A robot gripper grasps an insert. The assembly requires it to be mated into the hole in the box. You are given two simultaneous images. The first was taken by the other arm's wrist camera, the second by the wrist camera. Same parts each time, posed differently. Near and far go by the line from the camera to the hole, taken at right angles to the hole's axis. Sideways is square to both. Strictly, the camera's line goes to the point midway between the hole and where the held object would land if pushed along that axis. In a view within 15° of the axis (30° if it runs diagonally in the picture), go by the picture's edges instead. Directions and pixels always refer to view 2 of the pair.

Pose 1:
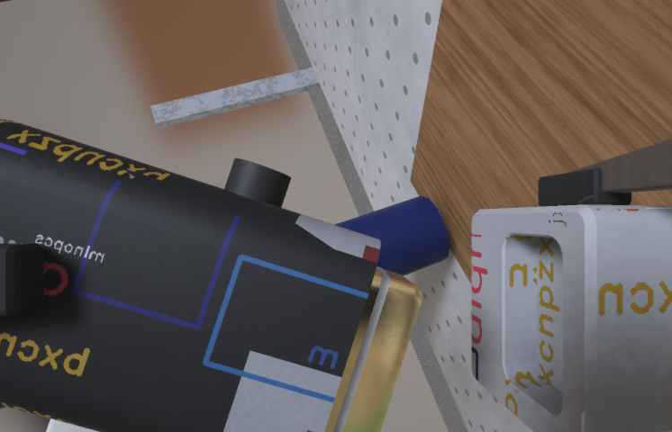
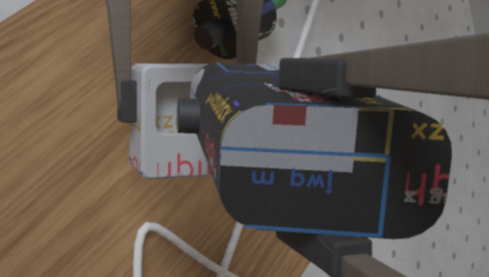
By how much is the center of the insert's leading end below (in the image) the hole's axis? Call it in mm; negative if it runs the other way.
-8
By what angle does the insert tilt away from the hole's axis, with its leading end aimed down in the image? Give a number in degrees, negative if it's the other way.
-10
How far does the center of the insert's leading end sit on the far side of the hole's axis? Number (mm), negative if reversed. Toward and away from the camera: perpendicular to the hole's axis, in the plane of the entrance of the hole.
2
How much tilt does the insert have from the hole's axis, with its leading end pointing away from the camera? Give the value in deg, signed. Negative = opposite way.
16
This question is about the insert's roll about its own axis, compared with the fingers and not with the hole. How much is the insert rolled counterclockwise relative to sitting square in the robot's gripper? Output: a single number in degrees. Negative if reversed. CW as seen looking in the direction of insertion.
-1
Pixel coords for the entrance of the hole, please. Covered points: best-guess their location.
[194, 108]

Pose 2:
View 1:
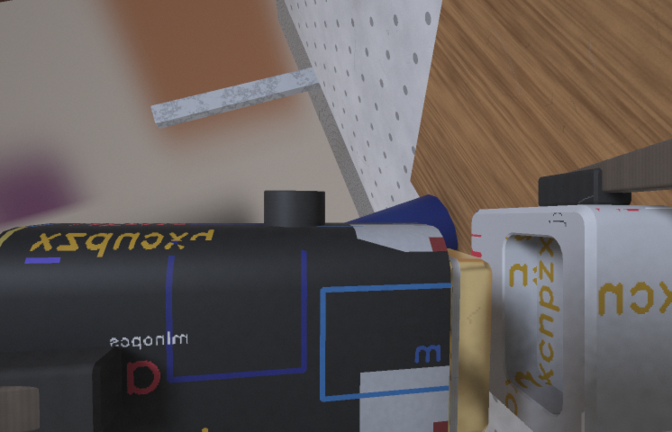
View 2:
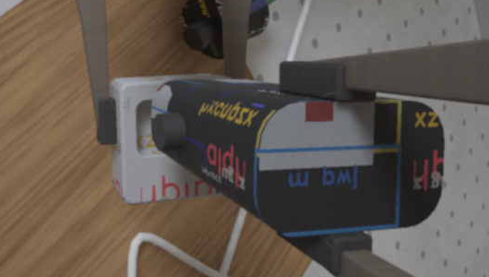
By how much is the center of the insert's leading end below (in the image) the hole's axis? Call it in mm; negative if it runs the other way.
-6
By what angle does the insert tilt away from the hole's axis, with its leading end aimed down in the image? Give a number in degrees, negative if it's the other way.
1
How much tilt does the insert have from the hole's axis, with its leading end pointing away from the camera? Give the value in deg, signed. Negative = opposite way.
0
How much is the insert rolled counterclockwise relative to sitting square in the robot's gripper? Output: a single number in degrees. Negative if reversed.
0
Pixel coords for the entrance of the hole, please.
[179, 126]

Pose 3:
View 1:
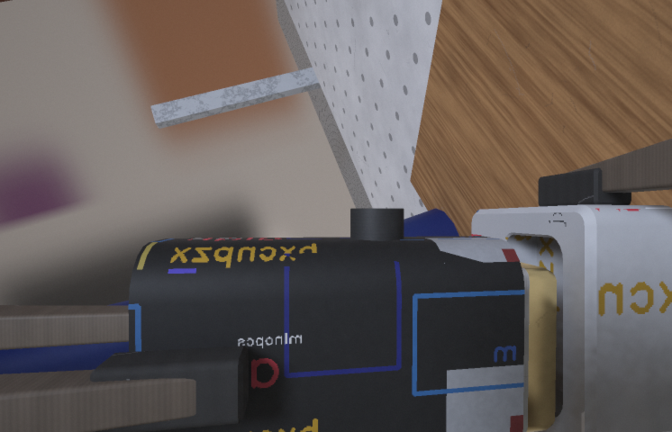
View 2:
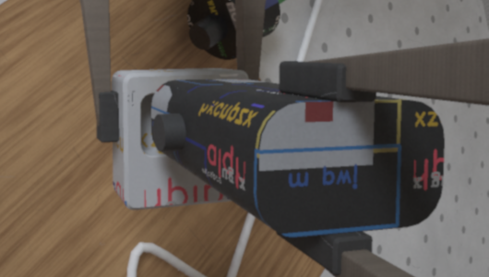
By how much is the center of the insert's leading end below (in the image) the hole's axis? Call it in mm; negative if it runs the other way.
-4
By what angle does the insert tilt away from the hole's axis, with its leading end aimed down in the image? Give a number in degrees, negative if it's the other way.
0
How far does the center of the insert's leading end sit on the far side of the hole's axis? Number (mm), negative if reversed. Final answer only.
1
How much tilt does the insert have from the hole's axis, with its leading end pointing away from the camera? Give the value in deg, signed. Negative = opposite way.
0
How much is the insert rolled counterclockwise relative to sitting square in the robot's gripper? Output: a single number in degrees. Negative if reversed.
0
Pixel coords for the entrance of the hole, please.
[187, 123]

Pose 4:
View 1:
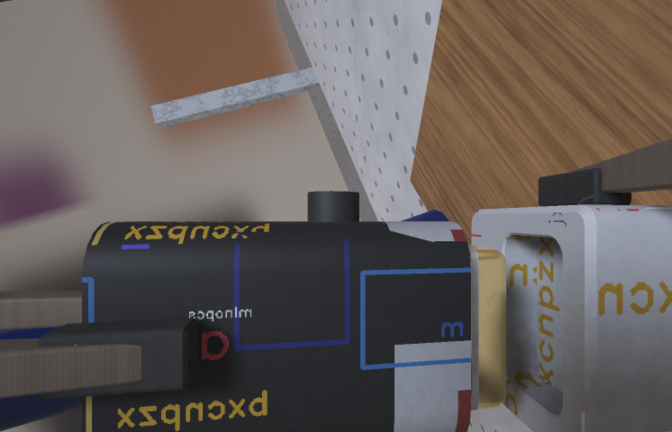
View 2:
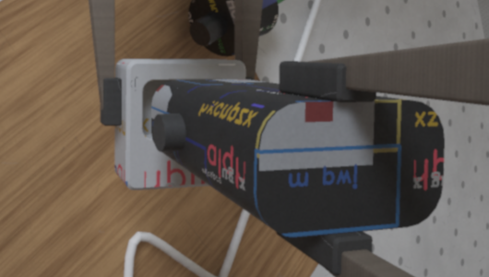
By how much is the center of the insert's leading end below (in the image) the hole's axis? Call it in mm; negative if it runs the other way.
0
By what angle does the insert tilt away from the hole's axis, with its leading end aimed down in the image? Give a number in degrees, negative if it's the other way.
0
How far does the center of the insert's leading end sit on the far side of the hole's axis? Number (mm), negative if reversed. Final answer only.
0
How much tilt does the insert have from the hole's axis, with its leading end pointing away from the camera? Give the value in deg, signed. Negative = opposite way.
0
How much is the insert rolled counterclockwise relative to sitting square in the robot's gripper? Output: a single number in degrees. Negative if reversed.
0
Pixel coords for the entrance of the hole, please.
[187, 109]
